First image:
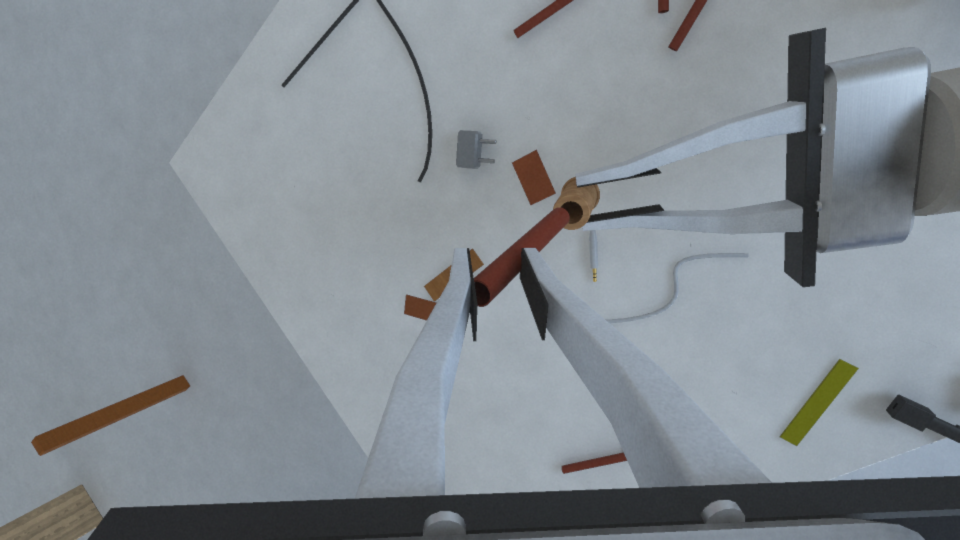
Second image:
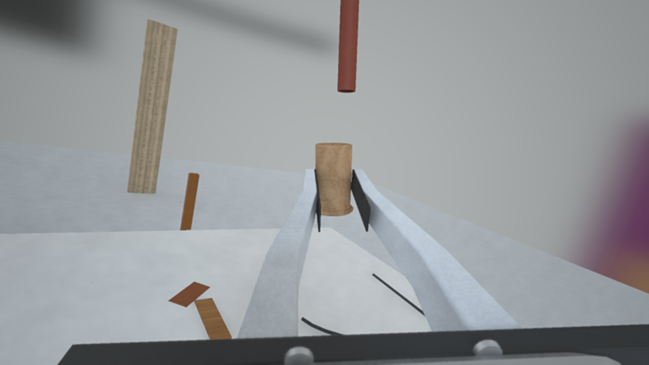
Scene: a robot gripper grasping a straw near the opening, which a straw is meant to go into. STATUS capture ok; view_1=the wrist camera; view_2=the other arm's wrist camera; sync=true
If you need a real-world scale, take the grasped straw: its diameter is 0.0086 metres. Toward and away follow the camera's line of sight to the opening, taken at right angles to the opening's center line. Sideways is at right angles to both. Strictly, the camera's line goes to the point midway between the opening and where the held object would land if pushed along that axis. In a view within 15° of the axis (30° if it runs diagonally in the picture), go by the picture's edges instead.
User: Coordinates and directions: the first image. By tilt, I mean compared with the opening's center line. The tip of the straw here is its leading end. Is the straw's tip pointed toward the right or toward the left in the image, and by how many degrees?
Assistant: Toward the right, 7°

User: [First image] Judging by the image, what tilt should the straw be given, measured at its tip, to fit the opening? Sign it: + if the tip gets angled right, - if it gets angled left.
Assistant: -7°

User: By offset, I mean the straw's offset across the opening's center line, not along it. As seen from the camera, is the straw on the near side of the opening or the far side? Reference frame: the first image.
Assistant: near

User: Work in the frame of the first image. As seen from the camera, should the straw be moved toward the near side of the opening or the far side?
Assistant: far

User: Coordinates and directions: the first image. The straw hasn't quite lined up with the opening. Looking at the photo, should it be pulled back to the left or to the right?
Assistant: It should be pulled back to the right.

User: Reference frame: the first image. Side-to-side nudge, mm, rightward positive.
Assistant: 3.4 mm
